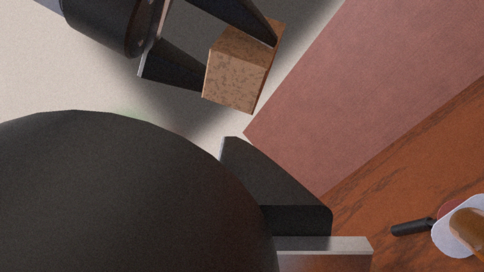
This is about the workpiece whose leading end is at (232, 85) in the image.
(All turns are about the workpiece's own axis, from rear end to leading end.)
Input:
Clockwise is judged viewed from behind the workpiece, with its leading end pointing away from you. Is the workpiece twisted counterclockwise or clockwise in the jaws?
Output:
clockwise
